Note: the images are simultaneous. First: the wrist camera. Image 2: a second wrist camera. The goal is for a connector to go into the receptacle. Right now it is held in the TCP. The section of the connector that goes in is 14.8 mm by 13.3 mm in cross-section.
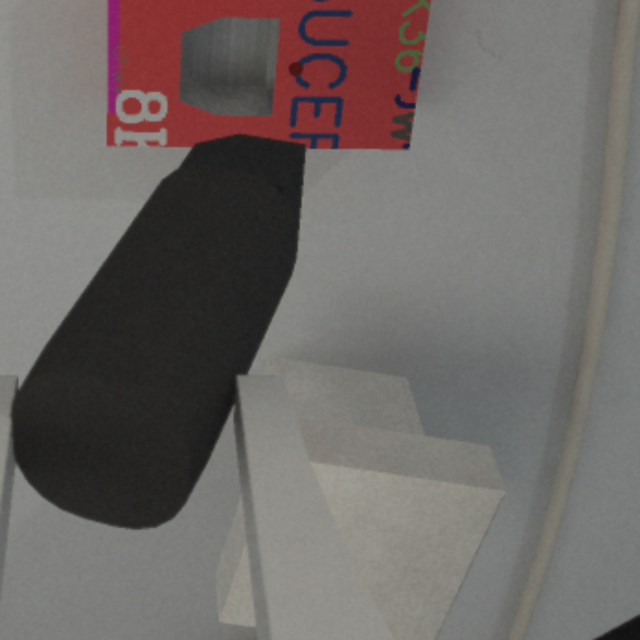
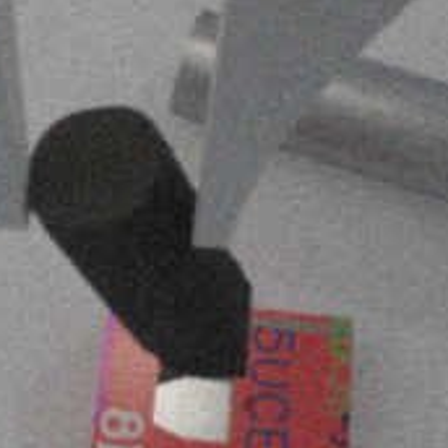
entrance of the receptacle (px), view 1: [228, 67]
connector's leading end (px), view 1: [247, 189]
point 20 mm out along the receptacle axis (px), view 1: [239, 131]
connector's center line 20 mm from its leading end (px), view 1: [198, 275]
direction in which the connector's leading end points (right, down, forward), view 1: [0.34, -0.47, 0.81]
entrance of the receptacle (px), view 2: [194, 398]
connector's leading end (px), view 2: [207, 334]
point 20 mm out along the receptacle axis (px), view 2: [202, 356]
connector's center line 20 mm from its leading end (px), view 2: [168, 276]
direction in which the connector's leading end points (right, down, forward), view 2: [0.34, 0.40, 0.85]
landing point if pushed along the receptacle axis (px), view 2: [194, 405]
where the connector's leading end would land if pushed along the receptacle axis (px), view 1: [228, 76]

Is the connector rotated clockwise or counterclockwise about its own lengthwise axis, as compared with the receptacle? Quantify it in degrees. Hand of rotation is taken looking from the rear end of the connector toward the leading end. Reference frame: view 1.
1° counterclockwise

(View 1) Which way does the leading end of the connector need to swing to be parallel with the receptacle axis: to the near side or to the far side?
near side

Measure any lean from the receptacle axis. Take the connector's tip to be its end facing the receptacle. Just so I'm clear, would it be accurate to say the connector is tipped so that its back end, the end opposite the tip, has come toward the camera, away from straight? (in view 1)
Yes

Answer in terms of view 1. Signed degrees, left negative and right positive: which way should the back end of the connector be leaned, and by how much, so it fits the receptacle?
+20°

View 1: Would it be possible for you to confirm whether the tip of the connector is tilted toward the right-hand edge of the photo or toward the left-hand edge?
It is tilted toward the right-hand edge.

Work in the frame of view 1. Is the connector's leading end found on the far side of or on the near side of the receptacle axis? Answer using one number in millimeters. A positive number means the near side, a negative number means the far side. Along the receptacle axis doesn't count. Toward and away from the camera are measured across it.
-1

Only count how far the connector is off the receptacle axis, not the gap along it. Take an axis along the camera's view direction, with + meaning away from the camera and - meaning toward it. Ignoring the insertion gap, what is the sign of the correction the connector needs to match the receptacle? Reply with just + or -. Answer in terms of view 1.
-
